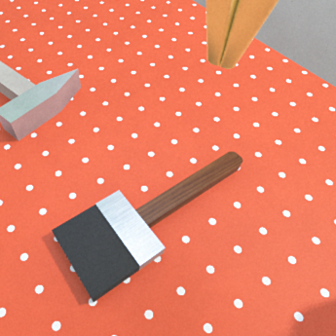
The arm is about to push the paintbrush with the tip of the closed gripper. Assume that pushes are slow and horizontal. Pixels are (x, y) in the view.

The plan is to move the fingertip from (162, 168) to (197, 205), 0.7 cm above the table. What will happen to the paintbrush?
It slides, and turns clockwise by about 20° (seen from above).
